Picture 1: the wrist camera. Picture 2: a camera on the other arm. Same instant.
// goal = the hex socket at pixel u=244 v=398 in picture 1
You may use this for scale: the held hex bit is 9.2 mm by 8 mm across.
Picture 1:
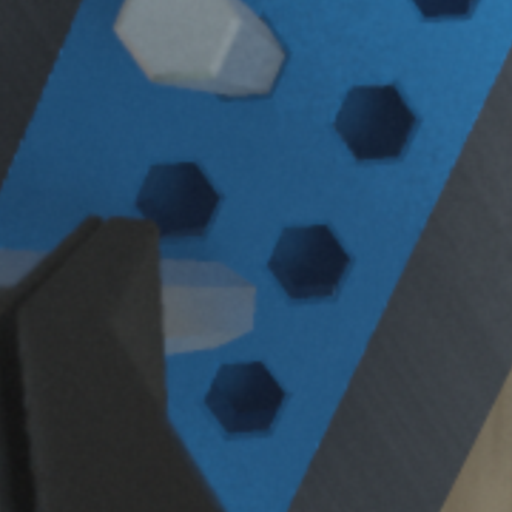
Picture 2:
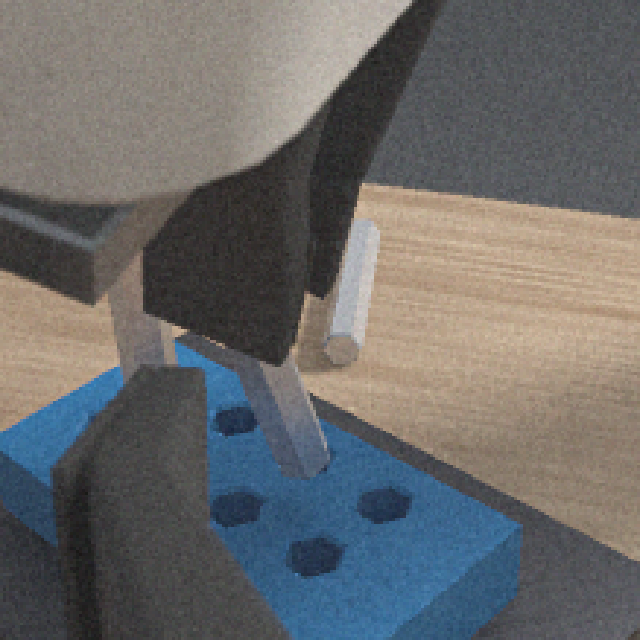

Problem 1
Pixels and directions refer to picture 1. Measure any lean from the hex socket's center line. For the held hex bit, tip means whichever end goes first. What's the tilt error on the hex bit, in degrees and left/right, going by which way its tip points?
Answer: 13.2° right
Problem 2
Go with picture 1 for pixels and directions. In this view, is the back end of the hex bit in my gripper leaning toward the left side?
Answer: Yes
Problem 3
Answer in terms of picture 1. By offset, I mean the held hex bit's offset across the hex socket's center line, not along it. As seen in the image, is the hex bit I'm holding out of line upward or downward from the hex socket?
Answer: upward
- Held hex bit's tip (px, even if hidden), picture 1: (220, 305)
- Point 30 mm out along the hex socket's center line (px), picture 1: (211, 474)
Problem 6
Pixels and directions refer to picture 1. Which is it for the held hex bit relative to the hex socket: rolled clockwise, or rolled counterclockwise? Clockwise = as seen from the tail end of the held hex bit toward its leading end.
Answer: Counterclockwise
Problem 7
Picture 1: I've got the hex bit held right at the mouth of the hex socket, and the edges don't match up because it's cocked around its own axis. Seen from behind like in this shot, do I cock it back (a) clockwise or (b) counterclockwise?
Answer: a
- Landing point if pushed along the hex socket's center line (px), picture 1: (227, 295)
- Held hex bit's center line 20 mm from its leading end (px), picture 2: (269, 374)
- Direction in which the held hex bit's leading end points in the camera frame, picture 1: [0.13, -0.04, 0.99]
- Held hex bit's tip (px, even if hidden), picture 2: (305, 461)
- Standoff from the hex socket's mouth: 0.71 cm
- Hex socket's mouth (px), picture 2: (383, 501)
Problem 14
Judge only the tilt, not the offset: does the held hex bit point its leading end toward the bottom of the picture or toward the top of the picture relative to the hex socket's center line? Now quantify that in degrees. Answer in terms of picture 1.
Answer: Down, 8.0°
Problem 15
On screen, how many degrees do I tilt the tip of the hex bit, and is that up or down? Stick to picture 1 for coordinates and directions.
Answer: 8.0°, up
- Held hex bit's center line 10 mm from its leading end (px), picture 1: (185, 306)
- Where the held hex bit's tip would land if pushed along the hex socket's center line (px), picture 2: (308, 495)
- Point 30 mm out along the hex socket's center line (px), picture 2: (378, 344)
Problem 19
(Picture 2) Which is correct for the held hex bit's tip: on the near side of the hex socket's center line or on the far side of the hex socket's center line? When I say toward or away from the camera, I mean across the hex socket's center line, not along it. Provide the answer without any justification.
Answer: Far side
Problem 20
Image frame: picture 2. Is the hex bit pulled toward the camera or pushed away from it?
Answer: pushed
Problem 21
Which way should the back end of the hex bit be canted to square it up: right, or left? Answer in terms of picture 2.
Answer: It should be canted right.
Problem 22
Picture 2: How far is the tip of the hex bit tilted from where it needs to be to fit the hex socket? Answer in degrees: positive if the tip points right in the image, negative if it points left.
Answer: +11.9°
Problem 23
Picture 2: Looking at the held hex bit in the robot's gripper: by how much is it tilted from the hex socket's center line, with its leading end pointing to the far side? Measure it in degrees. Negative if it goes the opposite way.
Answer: 10.0
